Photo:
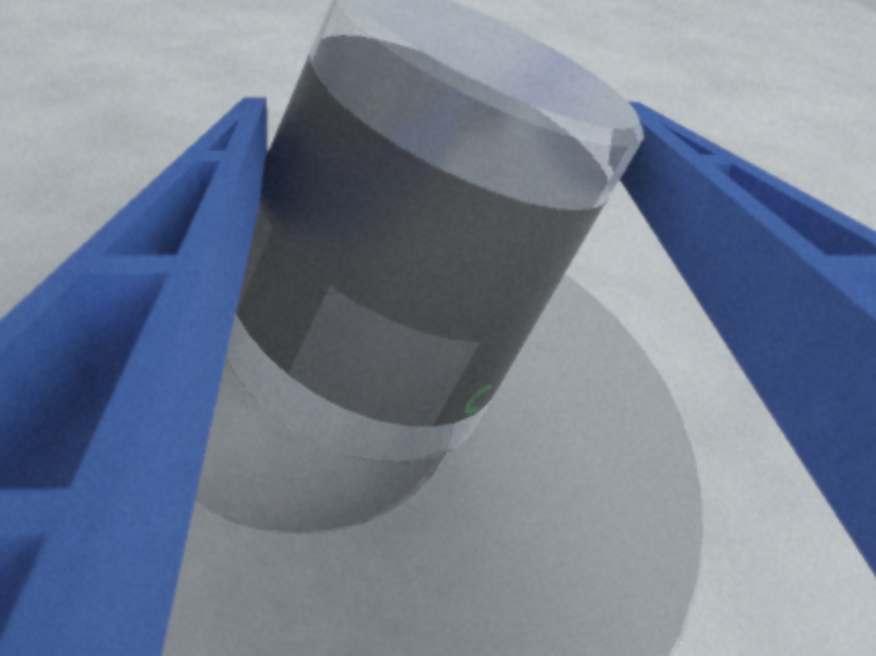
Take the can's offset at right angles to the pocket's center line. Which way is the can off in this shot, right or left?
It's off to the right.
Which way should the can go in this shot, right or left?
It should go left.
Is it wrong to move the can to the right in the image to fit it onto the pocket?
Yes
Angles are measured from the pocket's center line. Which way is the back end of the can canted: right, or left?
It's canted right.
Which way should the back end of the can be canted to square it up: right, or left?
It should be canted left.
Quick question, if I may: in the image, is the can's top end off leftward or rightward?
It is off 18° rightward.
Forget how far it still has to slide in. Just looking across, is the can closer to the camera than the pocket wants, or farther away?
closer
